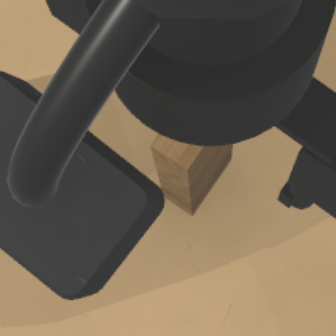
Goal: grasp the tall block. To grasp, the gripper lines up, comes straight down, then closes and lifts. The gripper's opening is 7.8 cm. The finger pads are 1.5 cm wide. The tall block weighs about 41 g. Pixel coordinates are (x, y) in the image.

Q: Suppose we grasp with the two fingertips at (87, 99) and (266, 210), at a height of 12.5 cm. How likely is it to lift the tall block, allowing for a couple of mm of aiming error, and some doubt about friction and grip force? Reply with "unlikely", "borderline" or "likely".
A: borderline
